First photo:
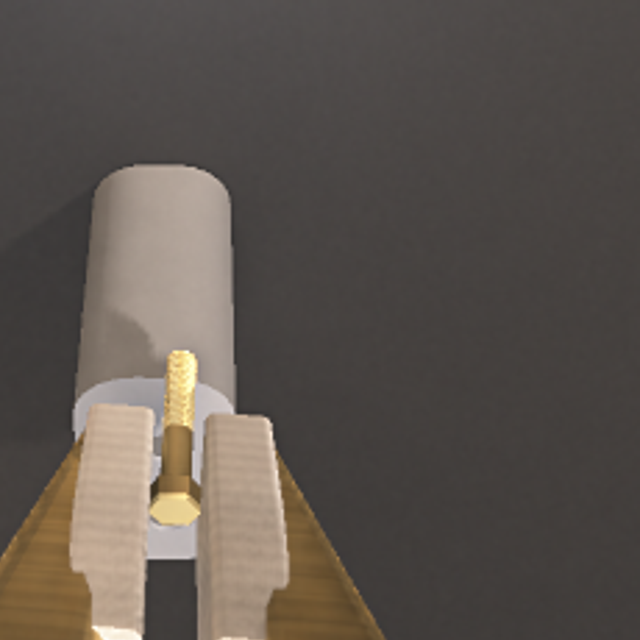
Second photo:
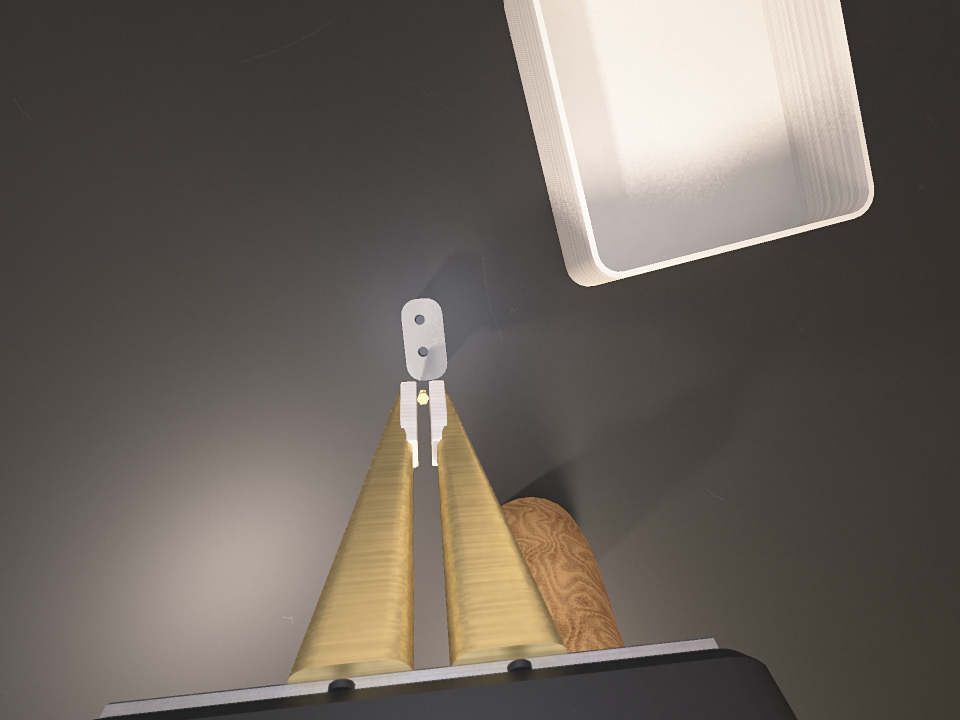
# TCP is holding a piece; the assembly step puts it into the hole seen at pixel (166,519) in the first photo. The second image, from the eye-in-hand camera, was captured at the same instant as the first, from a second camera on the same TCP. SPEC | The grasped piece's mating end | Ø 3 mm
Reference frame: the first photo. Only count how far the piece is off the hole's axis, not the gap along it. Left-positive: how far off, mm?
-1.3 mm
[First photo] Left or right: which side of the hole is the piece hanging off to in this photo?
right
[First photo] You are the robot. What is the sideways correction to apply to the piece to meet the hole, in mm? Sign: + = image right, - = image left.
-1.3 mm
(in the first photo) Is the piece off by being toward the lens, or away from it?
Toward the lens, 31.2 mm.
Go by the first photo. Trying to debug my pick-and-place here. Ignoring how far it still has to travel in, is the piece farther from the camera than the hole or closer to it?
Closer
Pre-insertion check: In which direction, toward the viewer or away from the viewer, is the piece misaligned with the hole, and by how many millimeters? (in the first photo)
Toward the viewer, 31.2 mm
